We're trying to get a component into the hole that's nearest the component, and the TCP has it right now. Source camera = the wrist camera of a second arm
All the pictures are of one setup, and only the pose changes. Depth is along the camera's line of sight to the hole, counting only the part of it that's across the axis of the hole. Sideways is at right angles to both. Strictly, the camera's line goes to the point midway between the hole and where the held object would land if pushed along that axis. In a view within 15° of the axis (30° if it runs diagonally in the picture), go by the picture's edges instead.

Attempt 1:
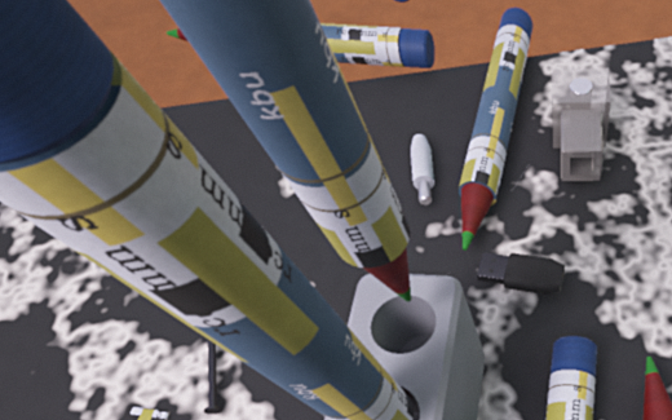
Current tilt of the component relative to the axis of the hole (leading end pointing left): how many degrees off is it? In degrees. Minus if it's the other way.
0

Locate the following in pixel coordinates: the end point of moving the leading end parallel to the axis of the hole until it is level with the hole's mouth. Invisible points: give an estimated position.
(417,316)

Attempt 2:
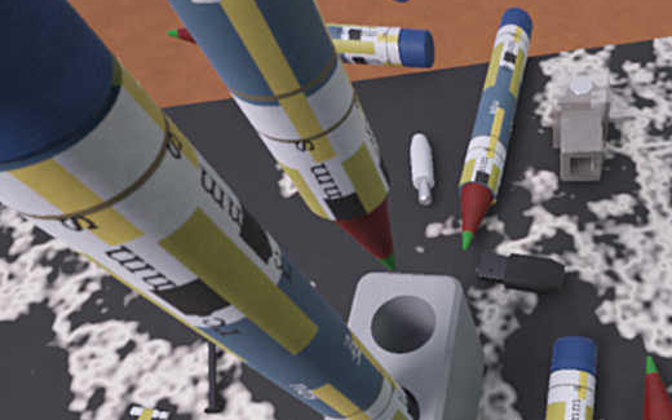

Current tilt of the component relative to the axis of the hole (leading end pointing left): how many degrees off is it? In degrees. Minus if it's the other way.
0

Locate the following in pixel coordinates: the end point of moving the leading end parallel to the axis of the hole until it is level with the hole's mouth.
(418,316)
